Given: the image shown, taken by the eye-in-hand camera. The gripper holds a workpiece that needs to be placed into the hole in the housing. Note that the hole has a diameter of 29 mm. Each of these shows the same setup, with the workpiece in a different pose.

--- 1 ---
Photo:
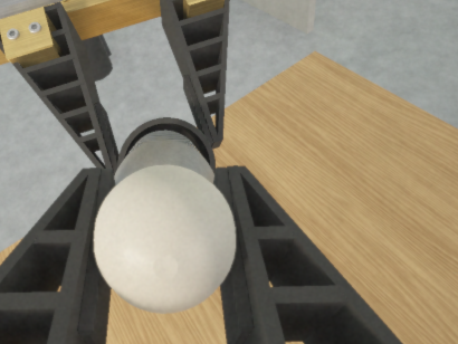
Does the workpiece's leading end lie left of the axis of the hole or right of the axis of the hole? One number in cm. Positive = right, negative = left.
-0.09

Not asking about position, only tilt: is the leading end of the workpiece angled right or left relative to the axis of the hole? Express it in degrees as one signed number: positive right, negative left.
1

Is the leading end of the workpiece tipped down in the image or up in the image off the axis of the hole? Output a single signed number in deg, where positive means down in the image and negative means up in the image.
-5

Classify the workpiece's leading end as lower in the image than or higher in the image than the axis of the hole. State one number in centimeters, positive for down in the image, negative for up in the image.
0.00
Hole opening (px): [167, 166]
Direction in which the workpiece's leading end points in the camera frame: [-0.02, -0.08, 1.00]

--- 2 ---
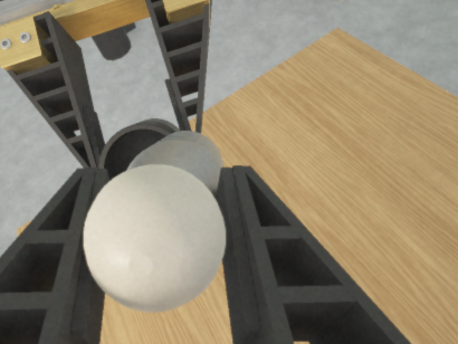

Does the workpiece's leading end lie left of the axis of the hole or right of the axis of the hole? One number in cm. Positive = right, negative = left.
1.53

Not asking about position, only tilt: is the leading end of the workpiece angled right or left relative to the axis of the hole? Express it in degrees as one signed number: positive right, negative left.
5

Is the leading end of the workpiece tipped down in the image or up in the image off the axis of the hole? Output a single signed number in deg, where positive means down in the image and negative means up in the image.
0

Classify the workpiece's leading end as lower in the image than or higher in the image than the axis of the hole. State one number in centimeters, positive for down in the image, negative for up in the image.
-0.26
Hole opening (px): [143, 168]
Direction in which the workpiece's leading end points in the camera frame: [0.12, -0.08, 0.99]

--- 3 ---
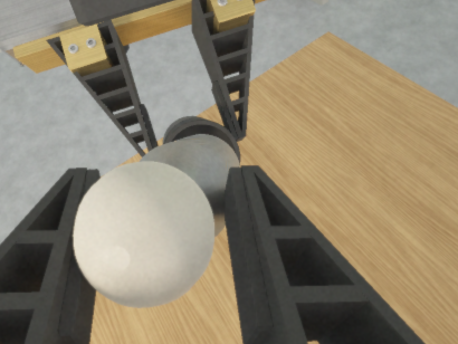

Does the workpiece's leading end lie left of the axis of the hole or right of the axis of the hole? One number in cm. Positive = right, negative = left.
-0.29

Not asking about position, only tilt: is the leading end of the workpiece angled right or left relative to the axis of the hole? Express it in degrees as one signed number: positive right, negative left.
15

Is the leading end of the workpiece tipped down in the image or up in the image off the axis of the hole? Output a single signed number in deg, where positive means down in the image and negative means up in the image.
2

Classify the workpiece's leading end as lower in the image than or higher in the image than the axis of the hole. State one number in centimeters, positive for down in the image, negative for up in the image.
-0.08
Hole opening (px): [201, 159]
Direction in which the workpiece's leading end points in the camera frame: [0.24, -0.05, 0.97]

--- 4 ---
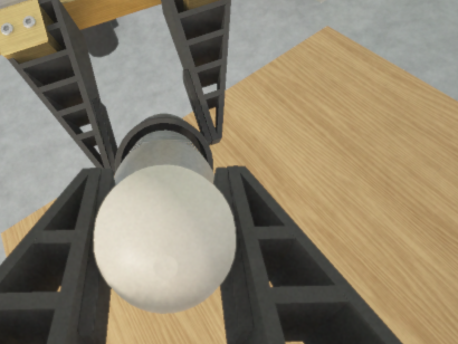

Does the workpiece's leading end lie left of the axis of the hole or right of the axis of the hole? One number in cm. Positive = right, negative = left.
0.00

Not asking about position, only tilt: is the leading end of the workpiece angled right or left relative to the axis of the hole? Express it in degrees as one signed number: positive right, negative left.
0

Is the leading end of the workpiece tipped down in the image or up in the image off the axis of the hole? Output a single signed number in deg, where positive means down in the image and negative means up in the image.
0

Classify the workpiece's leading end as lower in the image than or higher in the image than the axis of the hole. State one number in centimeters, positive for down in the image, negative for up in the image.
0.00
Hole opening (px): [164, 166]
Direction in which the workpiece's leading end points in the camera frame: [-0.02, -0.08, 1.00]

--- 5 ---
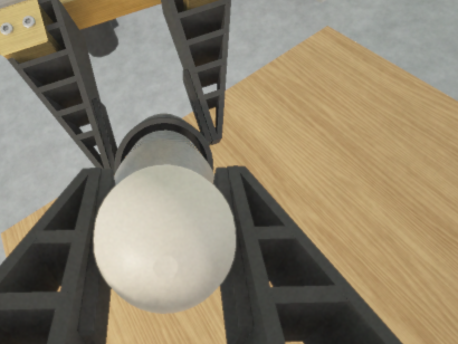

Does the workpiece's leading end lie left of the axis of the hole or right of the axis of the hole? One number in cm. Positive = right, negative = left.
0.01

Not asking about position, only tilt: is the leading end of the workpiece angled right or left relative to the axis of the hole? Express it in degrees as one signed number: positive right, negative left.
0

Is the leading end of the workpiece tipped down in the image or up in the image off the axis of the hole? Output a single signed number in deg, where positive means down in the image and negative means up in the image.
0

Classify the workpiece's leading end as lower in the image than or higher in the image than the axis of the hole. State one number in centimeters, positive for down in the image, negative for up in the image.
0.00
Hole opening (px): [164, 166]
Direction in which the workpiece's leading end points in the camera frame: [-0.02, -0.08, 1.00]

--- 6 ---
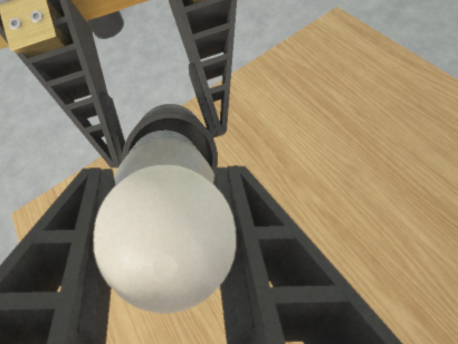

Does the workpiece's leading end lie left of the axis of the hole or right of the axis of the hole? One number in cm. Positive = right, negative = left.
-0.19

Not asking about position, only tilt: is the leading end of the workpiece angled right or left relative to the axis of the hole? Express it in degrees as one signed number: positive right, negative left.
-1

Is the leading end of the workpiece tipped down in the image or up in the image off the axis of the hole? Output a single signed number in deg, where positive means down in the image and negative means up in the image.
3

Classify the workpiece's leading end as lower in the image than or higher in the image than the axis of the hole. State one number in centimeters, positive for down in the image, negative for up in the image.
0.14
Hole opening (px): [170, 160]
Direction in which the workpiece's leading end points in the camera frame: [-0.02, -0.08, 1.00]

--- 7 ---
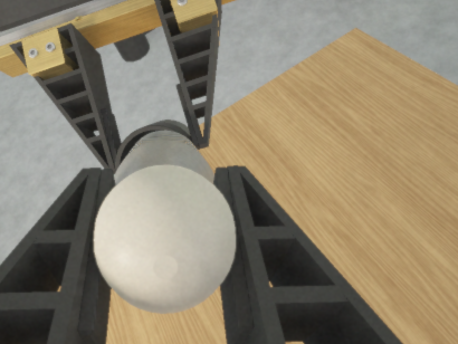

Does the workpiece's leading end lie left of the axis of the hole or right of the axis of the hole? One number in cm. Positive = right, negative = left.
0.61

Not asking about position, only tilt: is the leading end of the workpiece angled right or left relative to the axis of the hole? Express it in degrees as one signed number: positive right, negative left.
-6

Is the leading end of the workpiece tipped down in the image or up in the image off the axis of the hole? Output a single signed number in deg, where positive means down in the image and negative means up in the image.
0

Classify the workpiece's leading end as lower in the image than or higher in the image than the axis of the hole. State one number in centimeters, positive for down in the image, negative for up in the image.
-0.39
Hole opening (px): [155, 166]
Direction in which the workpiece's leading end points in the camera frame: [-0.02, -0.08, 1.00]

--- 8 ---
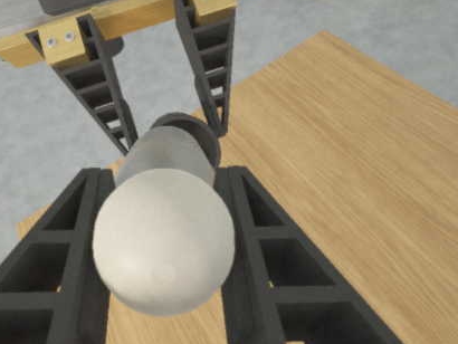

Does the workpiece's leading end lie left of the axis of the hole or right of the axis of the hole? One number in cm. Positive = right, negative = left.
-0.62

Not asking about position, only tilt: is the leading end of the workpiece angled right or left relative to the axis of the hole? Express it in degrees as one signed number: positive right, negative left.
1

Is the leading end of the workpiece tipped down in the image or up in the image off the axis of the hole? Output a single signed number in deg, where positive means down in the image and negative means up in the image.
-2

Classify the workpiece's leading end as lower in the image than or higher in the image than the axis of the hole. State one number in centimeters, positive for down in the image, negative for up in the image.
-0.14
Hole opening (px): [181, 154]
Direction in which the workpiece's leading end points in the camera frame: [-0.01, -0.11, 0.99]
